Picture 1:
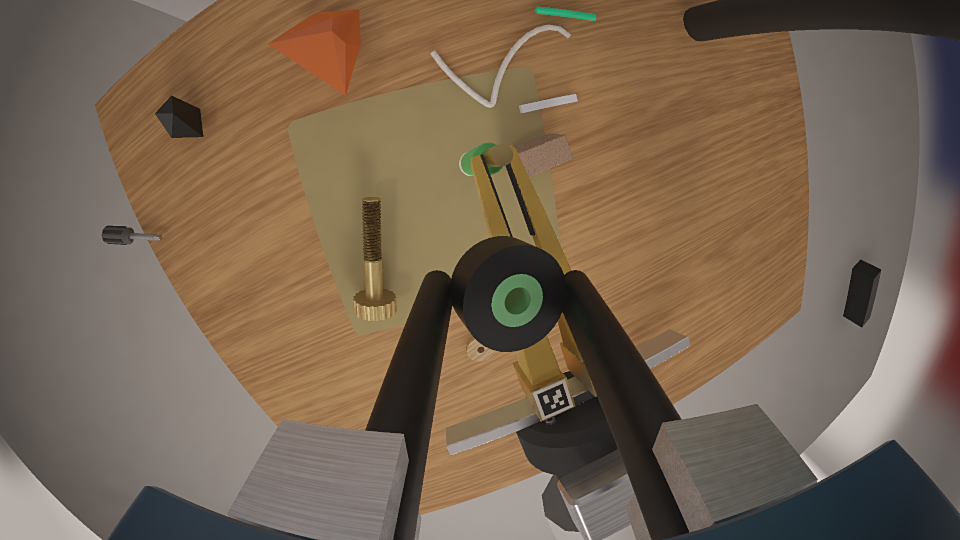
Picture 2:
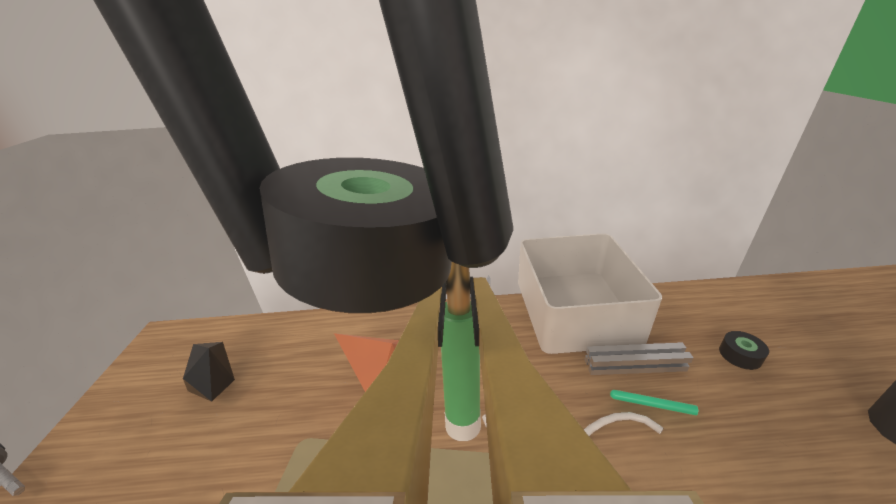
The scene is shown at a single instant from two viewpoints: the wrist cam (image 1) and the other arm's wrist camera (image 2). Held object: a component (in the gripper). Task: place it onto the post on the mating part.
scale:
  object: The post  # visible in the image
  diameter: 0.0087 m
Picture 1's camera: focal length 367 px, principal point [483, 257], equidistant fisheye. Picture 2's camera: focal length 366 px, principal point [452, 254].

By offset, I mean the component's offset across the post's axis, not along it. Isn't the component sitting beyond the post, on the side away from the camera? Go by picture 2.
No
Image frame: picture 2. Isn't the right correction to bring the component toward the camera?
No
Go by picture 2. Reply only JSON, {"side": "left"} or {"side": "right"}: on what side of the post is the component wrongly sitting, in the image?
{"side": "left"}
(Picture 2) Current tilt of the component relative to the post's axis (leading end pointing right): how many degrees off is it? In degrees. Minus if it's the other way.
-8
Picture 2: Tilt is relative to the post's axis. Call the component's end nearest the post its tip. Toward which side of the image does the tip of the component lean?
Left
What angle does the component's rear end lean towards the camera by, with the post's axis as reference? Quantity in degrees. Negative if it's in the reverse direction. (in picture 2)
6
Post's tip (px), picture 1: [502, 154]
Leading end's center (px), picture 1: [498, 285]
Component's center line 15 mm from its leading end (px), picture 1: [514, 298]
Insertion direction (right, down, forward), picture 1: [-0.16, -0.21, 0.96]
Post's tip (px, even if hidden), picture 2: [456, 239]
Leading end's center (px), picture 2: [366, 261]
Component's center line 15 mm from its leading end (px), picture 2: [366, 197]
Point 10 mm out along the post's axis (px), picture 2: [455, 211]
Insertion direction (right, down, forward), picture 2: [0.04, 0.90, 0.43]
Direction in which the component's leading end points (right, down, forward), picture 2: [-0.11, 0.86, 0.49]
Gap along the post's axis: 14.1 mm
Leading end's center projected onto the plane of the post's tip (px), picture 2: [374, 315]
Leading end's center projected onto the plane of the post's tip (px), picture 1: [491, 275]
